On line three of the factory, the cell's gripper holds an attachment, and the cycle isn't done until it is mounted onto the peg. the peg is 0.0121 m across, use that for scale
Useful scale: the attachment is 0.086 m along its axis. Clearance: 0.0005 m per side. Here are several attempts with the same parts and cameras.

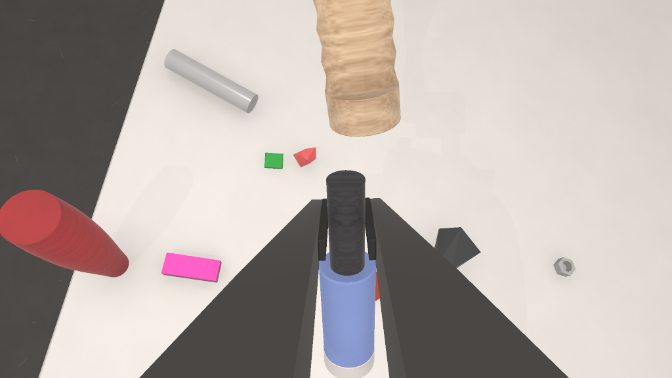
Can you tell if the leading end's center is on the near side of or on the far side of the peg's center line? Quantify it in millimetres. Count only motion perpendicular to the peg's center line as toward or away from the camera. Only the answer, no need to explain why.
Near side, 0.5 mm

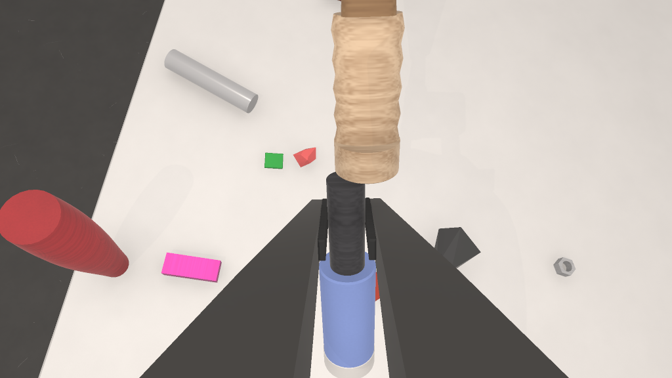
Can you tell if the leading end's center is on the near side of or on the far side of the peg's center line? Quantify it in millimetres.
Far side, 5.8 mm

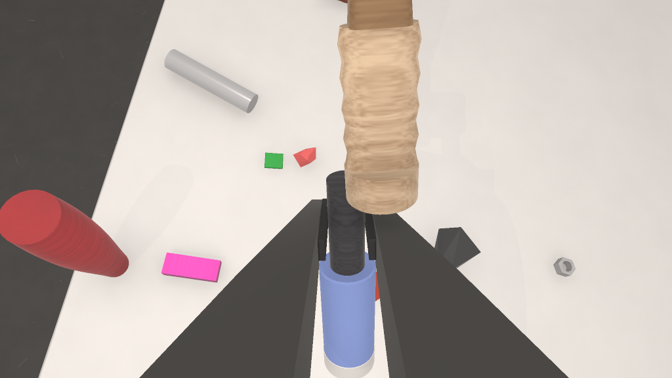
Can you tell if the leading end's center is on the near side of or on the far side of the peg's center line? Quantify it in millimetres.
Near side, 10.7 mm

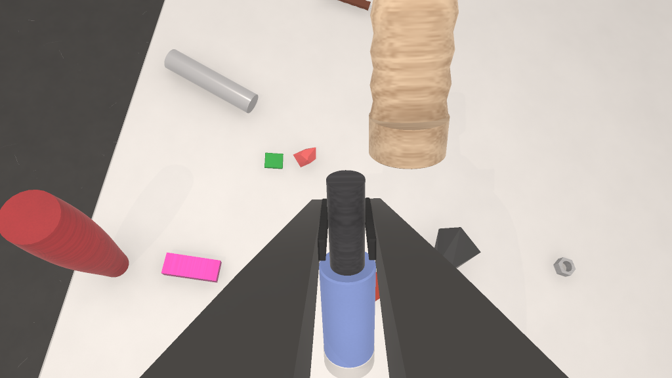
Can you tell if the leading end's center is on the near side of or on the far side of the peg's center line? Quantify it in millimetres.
Near side, 11.2 mm

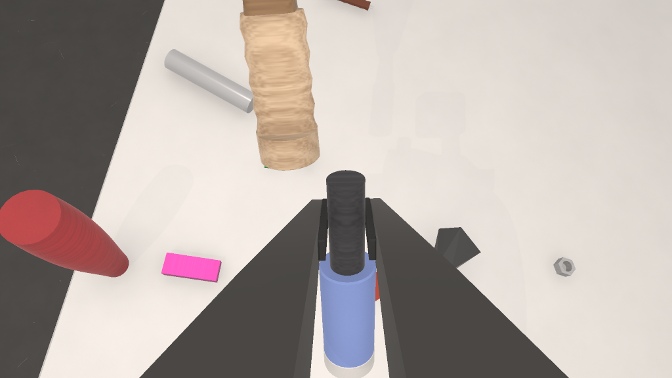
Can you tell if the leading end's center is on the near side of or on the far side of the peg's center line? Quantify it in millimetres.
Far side, 17.0 mm
